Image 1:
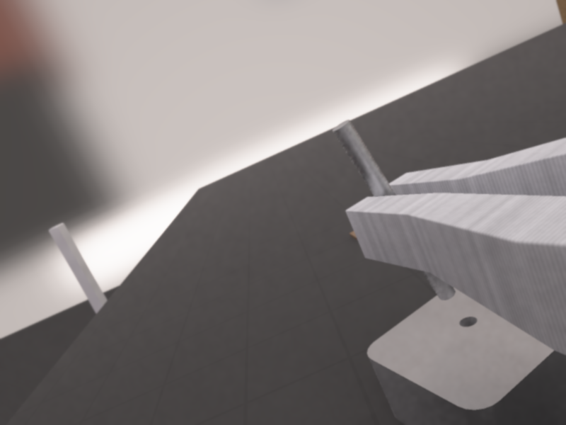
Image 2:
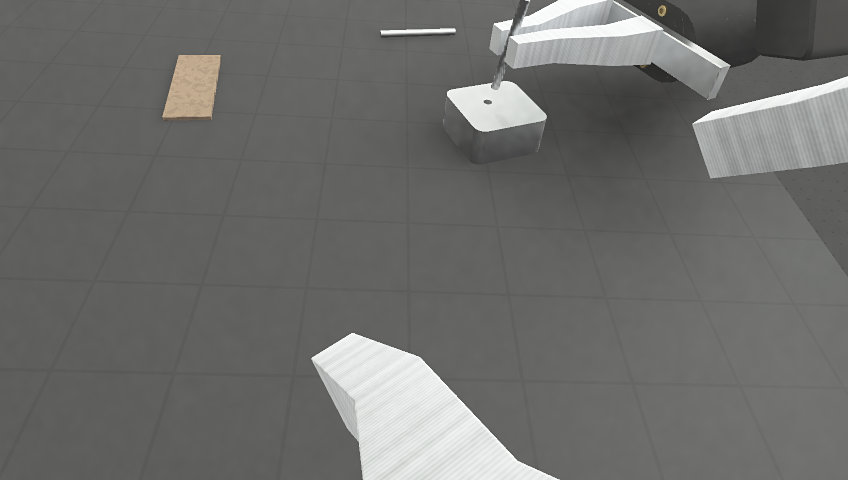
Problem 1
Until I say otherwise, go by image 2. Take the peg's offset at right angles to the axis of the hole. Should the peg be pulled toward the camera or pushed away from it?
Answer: pushed
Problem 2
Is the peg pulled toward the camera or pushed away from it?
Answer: pulled
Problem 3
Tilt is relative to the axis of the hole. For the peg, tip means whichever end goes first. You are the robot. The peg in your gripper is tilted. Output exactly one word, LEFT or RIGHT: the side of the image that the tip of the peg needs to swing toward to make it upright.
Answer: RIGHT
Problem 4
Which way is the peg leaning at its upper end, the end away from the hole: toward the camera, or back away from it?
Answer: Toward the camera
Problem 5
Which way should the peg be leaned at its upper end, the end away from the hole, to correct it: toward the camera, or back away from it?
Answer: Back away from it
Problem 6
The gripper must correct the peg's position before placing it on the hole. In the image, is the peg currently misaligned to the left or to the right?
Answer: To the right
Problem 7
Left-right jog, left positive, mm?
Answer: 2.3 mm
